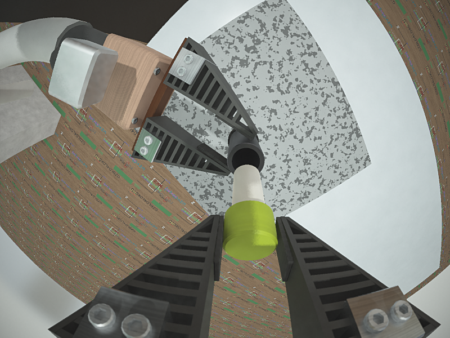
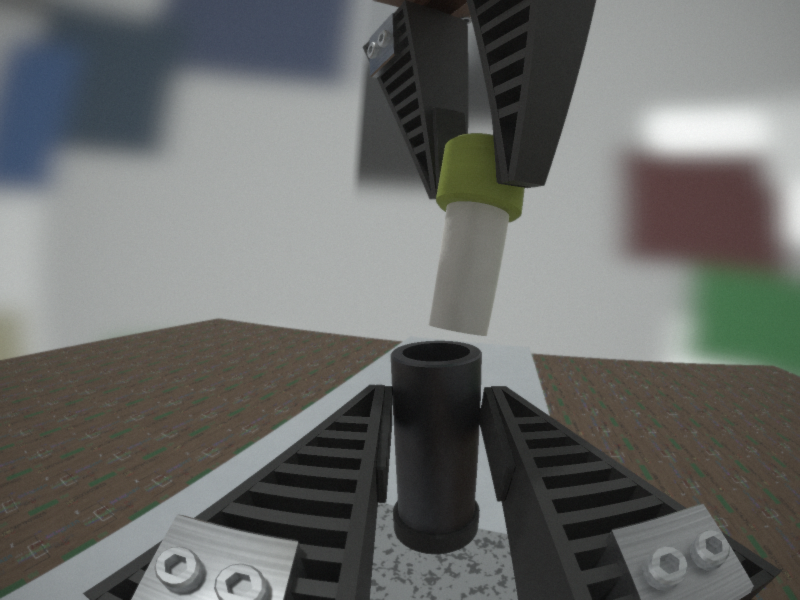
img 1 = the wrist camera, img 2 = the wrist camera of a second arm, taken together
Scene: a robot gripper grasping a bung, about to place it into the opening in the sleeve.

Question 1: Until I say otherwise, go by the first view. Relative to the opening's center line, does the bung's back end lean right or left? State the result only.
left
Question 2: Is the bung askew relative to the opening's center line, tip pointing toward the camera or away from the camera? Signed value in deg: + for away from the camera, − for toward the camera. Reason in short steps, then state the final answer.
If it were straight, the bung would be seen about 23° from end-on
It's seen about 37° from end-on
Its back end leans 37 - 23 = 14° away from the camera, so its tip points toward the camera
Answer: -14
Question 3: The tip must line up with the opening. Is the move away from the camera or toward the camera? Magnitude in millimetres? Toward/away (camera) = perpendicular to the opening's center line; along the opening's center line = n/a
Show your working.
The first view: tip at (246, 175), opening at (245, 161)
The second view: tip at (457, 330), opening at (436, 351)
Let g be the gap along the axis, d the offset away from the first view's camera, and s the offset to the right in the first view
s ≈ -0.5 mm
In the first view it looks 7.4 mm out along the axis: 0.32 g + 0.95 d + 0.01 s = 7.4
In the second view it looks 4.8 mm out along the axis: 0.96 g + 0.19 d + 0.2 s = 4.8
Solving: g = 3.8 mm, d = 6.5 mm
Answer: 6.5 mm toward
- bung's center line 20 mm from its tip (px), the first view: (248, 202)
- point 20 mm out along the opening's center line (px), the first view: (247, 175)
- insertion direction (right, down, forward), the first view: [0.05, -0.36, 0.93]
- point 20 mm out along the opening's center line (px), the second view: (434, 261)
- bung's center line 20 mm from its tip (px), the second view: (472, 246)
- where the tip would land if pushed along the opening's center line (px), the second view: (457, 346)
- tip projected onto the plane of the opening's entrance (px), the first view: (246, 172)
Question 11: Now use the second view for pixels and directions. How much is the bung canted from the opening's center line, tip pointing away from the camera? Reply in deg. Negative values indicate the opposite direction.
-9
